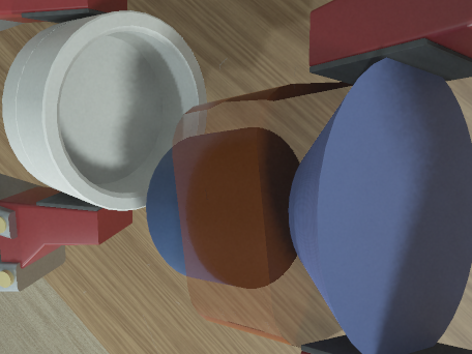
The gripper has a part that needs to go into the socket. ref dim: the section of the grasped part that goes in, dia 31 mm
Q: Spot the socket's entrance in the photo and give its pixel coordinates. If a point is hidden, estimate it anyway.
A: (134, 115)
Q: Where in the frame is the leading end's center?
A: (200, 206)
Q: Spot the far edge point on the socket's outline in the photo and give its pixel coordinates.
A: (193, 131)
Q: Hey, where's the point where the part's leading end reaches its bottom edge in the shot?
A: (194, 273)
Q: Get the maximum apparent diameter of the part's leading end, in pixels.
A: 134
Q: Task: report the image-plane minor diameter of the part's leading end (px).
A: 101
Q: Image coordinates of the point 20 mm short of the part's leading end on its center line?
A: (272, 208)
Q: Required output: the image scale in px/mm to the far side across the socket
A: 3.8
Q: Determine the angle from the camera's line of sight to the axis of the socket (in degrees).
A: 33
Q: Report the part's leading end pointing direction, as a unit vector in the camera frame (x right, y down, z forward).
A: [-0.58, -0.03, 0.81]
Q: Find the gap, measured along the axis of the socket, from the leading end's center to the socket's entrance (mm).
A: 13
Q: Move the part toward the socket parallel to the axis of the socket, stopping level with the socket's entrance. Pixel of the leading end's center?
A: (164, 195)
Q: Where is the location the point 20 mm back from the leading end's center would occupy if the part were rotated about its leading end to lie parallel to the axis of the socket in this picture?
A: (270, 228)
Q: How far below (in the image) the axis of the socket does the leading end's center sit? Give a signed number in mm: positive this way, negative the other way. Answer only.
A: 17
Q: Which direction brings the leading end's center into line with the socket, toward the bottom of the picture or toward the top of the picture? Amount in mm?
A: 17 mm up
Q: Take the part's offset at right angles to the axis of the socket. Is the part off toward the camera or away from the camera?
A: away from the camera
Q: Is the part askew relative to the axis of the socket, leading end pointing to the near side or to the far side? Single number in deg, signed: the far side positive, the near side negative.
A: 1
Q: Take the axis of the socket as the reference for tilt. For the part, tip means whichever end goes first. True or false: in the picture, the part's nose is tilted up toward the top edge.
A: False
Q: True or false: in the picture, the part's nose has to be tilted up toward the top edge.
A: True
